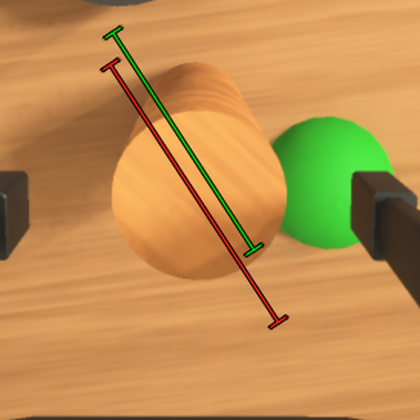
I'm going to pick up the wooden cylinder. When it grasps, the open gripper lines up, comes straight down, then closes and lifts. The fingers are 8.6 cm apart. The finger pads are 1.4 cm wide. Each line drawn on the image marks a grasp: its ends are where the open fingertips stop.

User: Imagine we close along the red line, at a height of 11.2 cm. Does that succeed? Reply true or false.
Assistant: true
